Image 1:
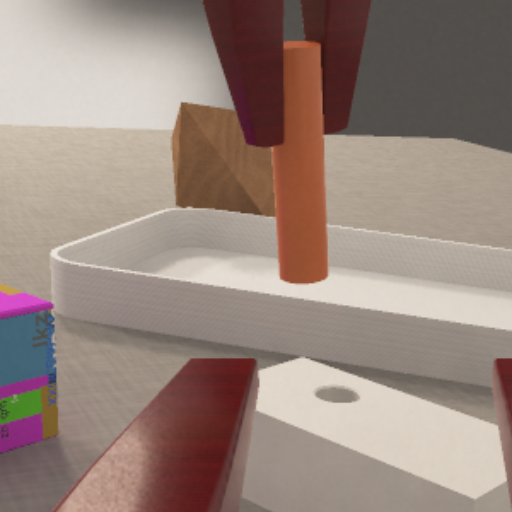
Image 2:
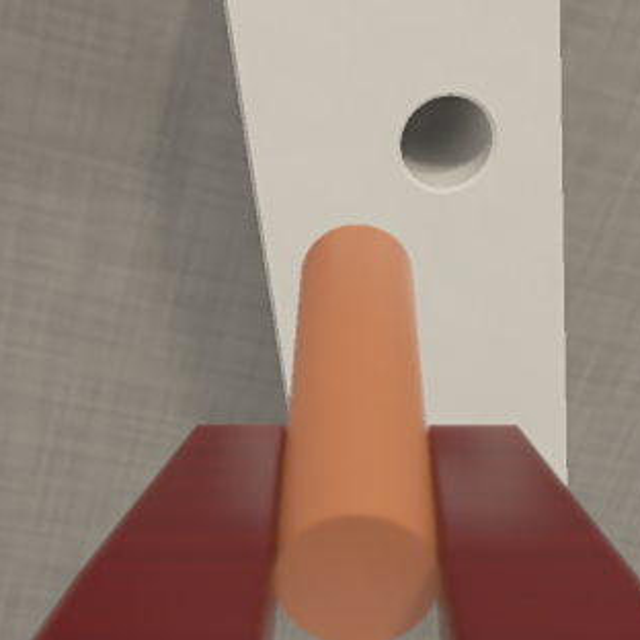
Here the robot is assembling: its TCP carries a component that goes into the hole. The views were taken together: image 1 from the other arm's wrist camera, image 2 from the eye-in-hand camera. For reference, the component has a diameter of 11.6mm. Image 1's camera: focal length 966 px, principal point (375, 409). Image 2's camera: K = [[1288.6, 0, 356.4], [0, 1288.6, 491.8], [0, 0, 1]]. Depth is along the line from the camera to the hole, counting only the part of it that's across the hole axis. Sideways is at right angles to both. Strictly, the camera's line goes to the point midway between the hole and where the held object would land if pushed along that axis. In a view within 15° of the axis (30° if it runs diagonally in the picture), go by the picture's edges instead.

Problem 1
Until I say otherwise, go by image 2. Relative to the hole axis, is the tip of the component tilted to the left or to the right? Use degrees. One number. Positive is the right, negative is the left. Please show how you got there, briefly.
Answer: Tip at (356, 277)
50 mm back along its center line: (356, 572)
If it were straight, that would be at (457, 568)
The difference has a component of 90.6 px to the left
At about 14.09 px/mm, that's 90.6 / 14.09 = 6.4 mm
Its tail end leans asin(6.4 / 50) = 7° that way, so its tip points to the right
Answer: 7
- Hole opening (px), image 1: (337, 393)
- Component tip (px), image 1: (304, 275)
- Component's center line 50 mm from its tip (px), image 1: (293, 50)
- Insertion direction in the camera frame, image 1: [-0.09, 0.93, 0.37]
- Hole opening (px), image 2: (447, 144)
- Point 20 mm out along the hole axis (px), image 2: (483, 202)
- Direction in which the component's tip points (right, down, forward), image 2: [0.00, -0.55, 0.83]
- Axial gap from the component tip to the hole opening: 34.0 mm
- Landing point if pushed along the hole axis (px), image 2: (317, 165)
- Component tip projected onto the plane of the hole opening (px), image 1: (295, 409)
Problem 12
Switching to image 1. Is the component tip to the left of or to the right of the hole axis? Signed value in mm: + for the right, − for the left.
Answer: -10.4
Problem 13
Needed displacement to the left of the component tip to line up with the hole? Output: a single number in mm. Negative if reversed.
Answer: -10.4
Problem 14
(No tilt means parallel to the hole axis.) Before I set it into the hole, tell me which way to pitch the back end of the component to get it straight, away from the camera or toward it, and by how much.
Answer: Away from the camera by 6°
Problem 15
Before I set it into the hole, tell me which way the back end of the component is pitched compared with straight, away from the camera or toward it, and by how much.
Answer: Toward the camera by 6°
